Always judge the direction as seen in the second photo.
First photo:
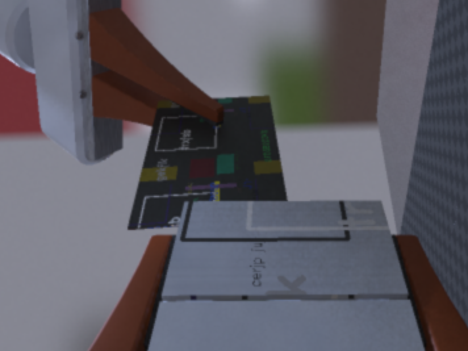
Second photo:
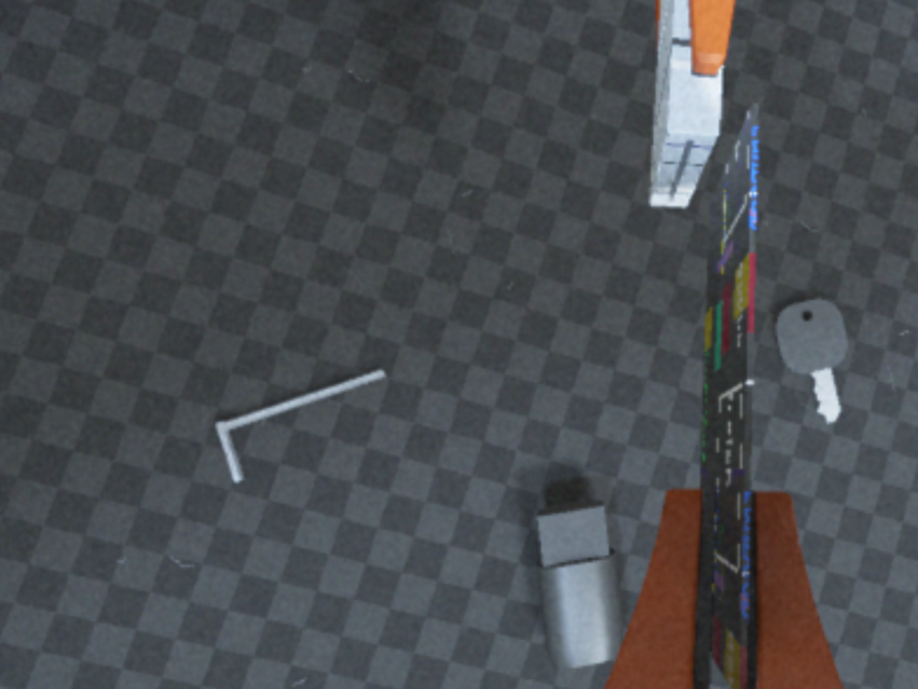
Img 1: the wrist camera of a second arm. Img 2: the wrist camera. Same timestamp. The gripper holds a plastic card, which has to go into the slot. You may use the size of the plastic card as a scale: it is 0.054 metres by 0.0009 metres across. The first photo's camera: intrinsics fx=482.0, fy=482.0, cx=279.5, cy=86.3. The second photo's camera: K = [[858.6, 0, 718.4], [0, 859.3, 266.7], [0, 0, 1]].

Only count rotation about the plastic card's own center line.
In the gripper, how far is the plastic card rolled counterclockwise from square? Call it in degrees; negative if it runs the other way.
-8
